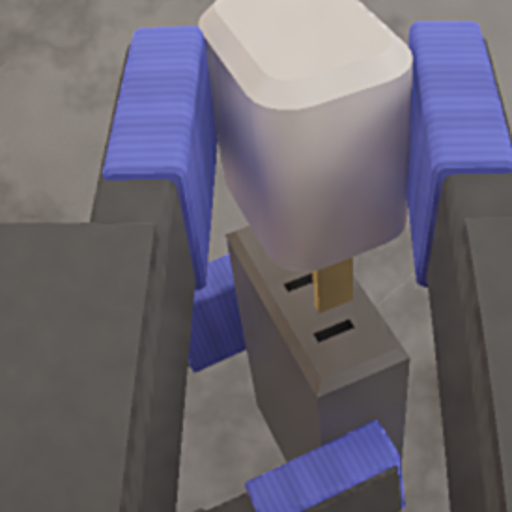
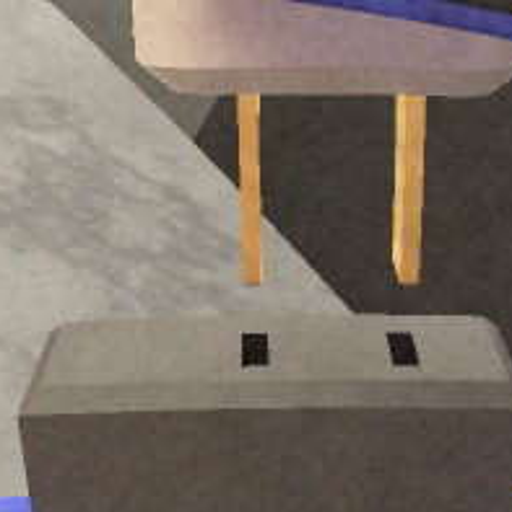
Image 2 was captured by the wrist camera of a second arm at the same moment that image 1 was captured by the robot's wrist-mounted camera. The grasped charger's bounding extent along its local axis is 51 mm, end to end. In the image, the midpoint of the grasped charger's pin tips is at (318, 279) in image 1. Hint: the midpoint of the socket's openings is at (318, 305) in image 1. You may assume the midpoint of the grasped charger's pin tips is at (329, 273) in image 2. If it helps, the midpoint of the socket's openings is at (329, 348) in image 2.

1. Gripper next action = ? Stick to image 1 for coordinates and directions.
It's lined up and straight, so slide it straight in.

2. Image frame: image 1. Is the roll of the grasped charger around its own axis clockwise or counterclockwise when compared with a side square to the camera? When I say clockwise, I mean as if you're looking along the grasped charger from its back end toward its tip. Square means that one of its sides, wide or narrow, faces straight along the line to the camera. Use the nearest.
Counterclockwise

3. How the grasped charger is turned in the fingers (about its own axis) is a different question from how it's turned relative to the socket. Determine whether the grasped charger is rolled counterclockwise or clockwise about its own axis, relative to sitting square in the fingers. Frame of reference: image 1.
Counterclockwise
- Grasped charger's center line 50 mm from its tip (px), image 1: (299, 27)
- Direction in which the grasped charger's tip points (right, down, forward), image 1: [0.09, 0.73, 0.68]
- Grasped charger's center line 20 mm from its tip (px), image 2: (329, 41)
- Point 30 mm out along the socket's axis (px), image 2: (328, 3)
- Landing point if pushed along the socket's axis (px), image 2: (328, 346)
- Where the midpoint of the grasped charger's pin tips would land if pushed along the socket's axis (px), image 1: (319, 304)

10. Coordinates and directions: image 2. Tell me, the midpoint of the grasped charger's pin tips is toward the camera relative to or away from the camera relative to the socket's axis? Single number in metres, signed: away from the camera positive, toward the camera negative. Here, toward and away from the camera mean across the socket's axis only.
0.0003
